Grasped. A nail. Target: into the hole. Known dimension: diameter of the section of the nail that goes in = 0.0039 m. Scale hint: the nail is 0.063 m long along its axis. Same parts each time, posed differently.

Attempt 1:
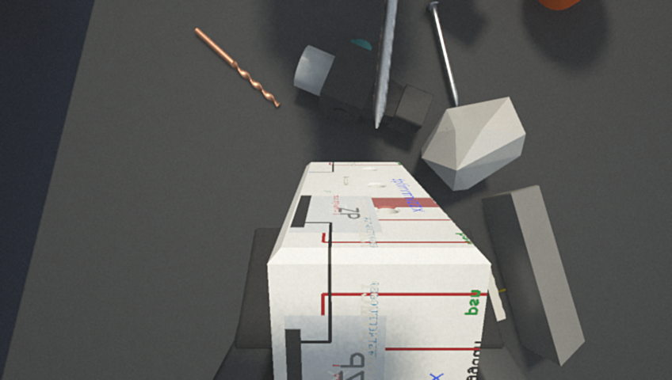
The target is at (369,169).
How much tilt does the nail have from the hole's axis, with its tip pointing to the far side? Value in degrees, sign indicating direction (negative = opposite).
3.6
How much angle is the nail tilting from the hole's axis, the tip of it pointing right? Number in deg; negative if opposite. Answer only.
-4.5
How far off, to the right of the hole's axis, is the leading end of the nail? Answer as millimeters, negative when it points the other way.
2
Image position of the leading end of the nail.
(376,127)
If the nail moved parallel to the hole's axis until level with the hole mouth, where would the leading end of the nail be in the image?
(375,167)
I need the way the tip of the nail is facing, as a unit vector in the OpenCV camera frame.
[-0.07, 0.94, 0.33]
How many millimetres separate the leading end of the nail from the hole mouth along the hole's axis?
12 mm

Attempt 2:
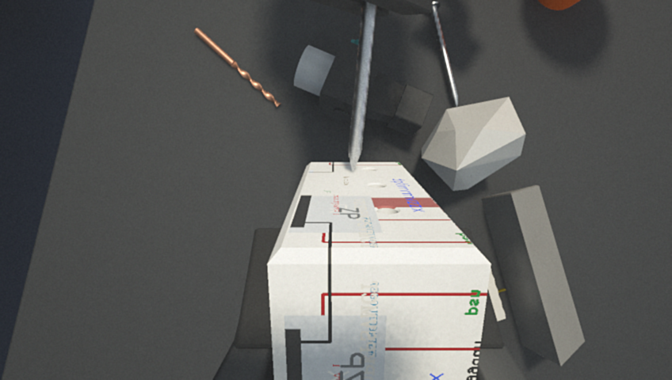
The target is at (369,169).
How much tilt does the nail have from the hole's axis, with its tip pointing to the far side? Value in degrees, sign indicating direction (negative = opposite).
1.3
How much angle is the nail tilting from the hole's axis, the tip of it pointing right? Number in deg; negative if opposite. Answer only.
-5.0
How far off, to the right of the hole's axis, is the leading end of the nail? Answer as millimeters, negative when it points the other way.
-5
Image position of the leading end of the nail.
(352,170)
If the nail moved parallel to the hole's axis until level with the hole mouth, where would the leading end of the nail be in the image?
(352,172)
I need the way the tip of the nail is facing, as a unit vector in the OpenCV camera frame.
[-0.08, 0.95, 0.30]
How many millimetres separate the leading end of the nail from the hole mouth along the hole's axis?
1 mm

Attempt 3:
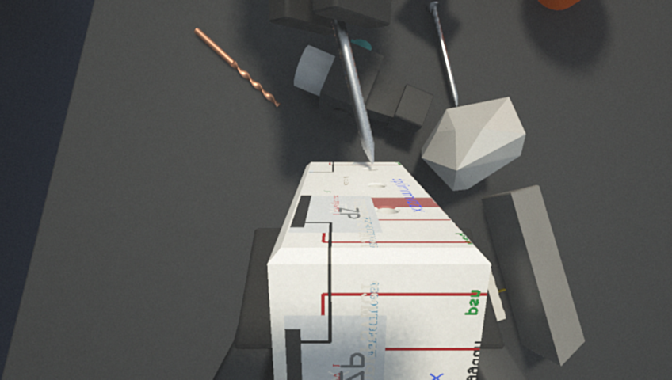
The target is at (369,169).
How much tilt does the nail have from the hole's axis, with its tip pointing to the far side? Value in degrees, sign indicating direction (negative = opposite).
-11.3
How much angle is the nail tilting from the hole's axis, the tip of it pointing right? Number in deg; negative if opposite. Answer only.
15.2
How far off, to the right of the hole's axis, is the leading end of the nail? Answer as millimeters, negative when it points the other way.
1
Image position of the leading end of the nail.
(372,164)
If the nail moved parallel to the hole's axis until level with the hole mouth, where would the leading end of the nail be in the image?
(372,169)
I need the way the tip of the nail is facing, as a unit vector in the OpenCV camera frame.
[0.24, 0.97, 0.05]
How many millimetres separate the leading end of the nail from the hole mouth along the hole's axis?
2 mm

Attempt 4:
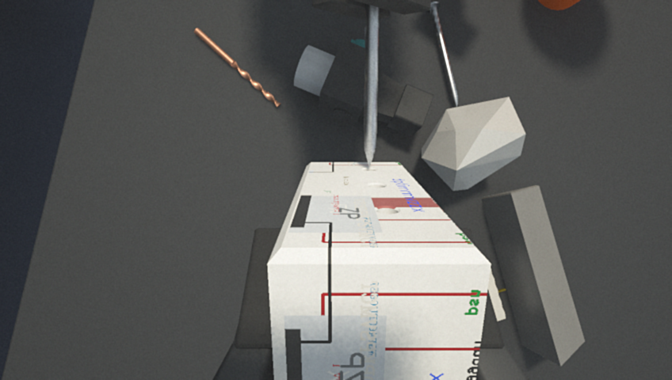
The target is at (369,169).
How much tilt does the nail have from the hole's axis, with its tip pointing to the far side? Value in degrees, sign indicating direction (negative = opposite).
-0.5
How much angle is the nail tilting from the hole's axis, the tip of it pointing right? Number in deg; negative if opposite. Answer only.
0.5
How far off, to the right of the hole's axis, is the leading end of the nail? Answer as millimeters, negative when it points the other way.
0
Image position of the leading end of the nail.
(369,165)
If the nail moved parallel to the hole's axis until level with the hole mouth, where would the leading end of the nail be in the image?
(369,169)
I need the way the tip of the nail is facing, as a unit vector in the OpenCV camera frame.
[0.01, 0.97, 0.26]
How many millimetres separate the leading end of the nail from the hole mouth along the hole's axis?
1 mm

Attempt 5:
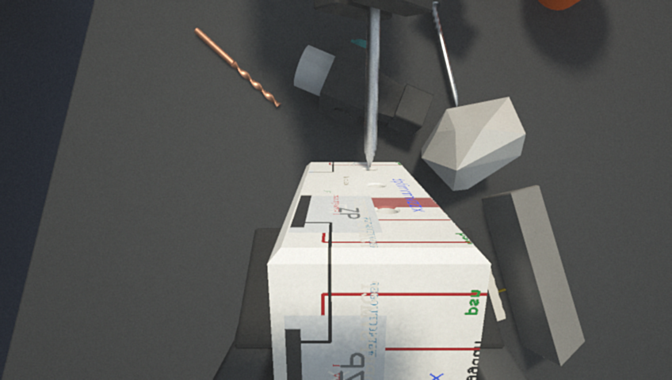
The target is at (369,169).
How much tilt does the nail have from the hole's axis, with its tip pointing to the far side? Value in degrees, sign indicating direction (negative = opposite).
0.0
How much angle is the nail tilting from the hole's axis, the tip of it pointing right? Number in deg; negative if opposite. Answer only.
0.0
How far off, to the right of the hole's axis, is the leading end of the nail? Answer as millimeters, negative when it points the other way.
0
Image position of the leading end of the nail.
(369,167)
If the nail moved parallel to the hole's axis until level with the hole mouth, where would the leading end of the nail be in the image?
(369,169)
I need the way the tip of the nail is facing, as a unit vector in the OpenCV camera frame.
[0.00, 0.96, 0.27]
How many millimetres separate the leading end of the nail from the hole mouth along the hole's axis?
1 mm

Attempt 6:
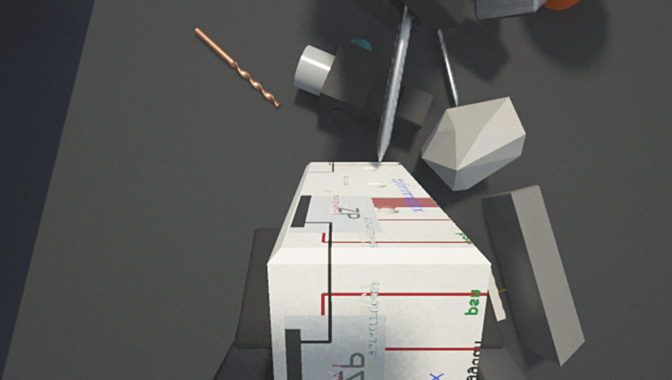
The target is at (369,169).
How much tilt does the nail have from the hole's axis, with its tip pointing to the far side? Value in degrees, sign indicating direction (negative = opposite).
-12.7
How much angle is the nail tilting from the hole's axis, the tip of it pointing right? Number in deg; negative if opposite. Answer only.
-8.7
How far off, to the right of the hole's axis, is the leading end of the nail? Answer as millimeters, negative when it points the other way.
3
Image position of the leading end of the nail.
(379,161)
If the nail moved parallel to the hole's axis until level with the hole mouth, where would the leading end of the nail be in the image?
(379,170)
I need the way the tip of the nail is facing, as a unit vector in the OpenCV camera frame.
[-0.18, 0.98, 0.07]
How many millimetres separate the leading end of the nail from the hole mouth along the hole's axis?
3 mm

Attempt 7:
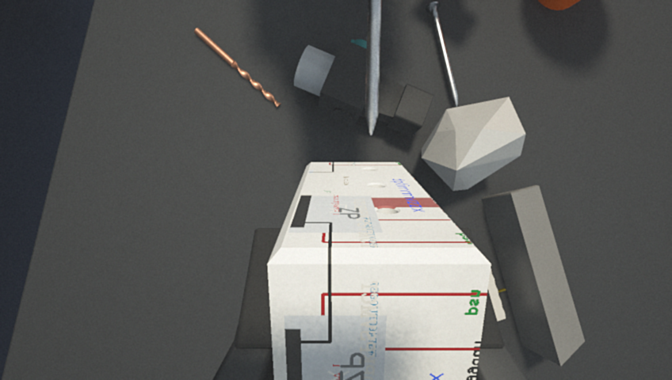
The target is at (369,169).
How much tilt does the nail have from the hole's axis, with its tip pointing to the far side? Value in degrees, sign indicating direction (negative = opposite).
0.2
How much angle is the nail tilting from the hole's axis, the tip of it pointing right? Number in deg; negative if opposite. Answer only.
0.1
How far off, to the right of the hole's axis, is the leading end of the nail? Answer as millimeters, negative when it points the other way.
0
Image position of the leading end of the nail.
(371,134)
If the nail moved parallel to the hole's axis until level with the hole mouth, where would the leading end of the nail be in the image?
(370,169)
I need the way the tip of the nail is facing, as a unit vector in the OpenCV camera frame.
[0.00, 0.96, 0.27]
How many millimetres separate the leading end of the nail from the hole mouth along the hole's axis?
11 mm

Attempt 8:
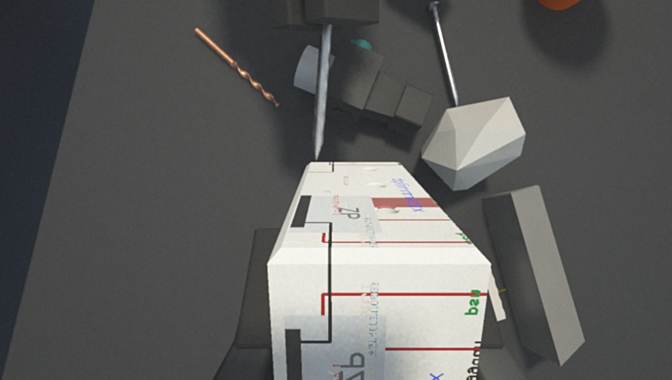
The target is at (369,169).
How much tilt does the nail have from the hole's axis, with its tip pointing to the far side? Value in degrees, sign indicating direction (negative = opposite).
-5.4
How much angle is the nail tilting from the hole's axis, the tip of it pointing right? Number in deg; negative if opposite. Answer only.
-4.9
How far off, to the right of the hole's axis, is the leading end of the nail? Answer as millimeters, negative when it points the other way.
-18
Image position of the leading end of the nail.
(316,160)
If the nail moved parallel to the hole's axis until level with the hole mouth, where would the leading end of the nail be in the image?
(316,160)
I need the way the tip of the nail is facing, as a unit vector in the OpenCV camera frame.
[-0.09, 0.98, 0.18]
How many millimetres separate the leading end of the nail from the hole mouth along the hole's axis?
0 mm
